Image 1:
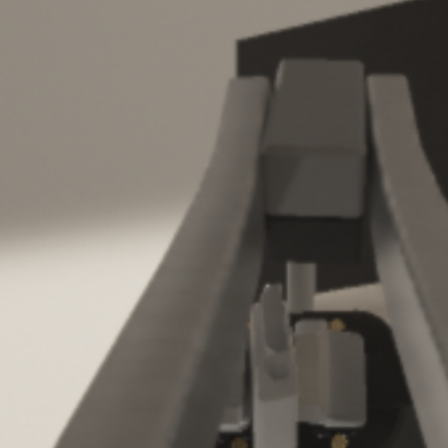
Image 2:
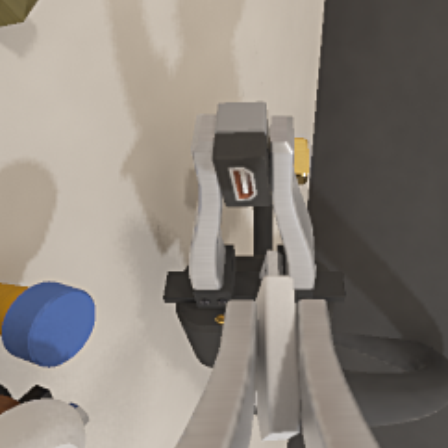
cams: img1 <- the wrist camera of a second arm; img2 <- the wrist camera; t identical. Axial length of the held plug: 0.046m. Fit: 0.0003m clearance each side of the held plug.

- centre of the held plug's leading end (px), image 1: x=273, y=315
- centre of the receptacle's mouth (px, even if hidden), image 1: x=318, y=205
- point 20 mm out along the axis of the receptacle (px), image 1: x=318, y=280
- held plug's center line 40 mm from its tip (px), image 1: x=271, y=432
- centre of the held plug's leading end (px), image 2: x=271, y=261
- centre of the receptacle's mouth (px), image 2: x=243, y=184
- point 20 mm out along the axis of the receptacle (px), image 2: x=241, y=239
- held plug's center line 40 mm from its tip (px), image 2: x=278, y=410
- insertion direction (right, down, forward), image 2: [-0.04, -0.86, 0.51]
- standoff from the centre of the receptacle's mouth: 25.6 mm
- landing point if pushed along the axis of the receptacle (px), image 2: x=271, y=190
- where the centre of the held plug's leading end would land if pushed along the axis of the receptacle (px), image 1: x=269, y=220
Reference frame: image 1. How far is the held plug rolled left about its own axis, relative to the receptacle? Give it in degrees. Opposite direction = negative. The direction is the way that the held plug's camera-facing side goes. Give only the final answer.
-13
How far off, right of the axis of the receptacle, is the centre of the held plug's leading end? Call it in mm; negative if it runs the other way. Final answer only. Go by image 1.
-8.8
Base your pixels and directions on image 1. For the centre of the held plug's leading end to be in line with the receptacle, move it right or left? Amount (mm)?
right, 8.8 mm
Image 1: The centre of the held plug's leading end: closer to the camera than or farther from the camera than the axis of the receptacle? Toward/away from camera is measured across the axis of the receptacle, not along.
closer
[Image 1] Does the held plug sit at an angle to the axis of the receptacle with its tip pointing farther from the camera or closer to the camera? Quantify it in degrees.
0 deg
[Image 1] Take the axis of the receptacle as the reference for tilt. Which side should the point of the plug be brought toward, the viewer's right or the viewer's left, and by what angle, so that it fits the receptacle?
The viewer's left, 3°
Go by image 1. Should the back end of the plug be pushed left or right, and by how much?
Right, 3°
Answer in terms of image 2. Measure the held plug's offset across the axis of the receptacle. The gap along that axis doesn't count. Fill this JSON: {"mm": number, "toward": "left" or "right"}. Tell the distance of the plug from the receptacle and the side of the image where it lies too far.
{"mm": 8.8, "toward": "right"}
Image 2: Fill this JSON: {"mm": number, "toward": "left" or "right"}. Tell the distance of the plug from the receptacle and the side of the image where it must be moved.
{"mm": 8.8, "toward": "left"}
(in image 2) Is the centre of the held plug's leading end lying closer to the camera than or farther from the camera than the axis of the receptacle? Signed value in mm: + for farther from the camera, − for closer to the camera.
2.7
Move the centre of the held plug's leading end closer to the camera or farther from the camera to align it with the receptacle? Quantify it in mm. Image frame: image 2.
closer, 2.7 mm
